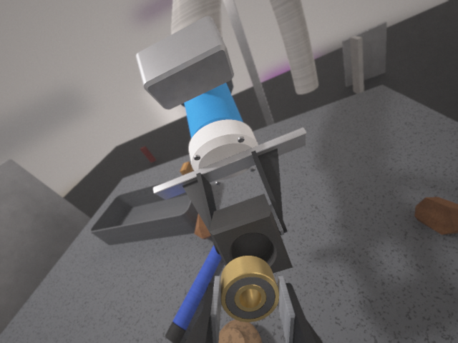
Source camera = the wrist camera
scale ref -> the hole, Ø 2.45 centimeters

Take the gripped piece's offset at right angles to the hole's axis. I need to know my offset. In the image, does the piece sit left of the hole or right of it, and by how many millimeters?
Left of it, 4.4 mm
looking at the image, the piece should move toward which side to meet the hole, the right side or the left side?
the right side
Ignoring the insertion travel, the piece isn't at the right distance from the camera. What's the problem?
It's too close to the camera.
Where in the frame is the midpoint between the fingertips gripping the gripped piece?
(249,289)
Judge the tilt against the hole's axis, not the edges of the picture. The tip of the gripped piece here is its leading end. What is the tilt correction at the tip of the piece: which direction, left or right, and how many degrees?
Right, 5°
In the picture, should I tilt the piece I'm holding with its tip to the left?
No
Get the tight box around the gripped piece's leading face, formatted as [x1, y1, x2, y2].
[220, 255, 272, 301]
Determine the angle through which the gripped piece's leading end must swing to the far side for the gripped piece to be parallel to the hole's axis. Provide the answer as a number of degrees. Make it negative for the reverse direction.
-2
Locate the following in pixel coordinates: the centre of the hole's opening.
(253,253)
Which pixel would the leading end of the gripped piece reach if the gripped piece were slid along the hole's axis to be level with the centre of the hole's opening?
(244,249)
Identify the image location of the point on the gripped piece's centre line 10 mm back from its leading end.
(250,297)
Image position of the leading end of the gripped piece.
(246,279)
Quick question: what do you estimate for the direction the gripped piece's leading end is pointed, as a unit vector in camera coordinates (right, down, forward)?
[-0.05, -0.21, 0.98]
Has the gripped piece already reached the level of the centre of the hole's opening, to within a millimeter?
No
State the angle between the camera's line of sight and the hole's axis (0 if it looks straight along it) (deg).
38
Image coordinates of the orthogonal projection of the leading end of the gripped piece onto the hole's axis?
(257,283)
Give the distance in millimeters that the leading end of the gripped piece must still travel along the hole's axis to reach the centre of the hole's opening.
20.6 mm
